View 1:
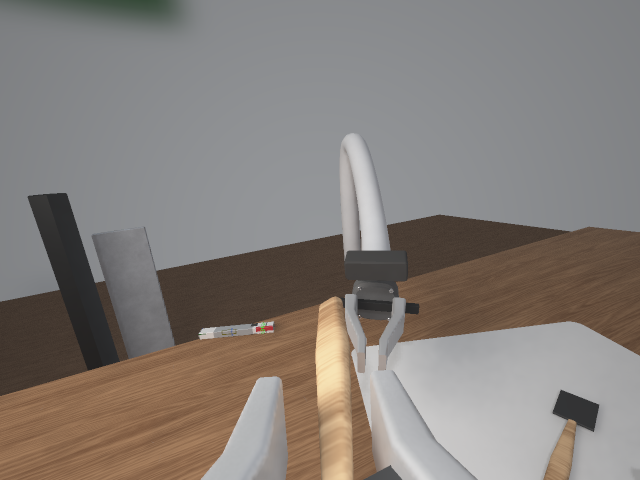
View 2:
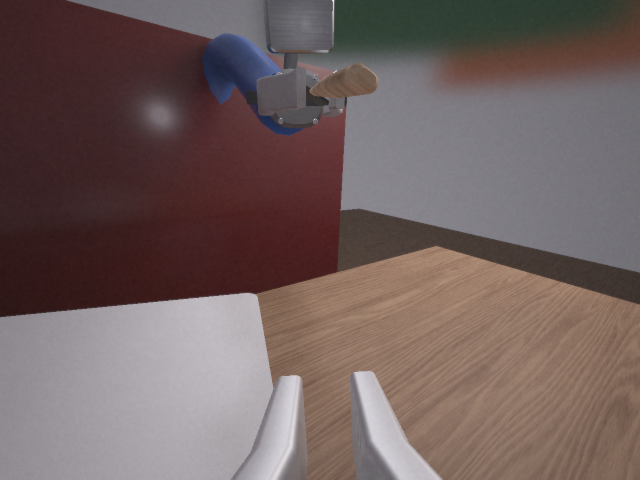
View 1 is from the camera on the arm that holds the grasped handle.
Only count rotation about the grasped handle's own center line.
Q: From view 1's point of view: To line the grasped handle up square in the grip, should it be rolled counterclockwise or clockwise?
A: clockwise
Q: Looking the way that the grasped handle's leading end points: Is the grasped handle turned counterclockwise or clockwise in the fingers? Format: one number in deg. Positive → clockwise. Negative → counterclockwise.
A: -29
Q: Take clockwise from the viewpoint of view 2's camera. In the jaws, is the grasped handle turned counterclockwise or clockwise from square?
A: clockwise
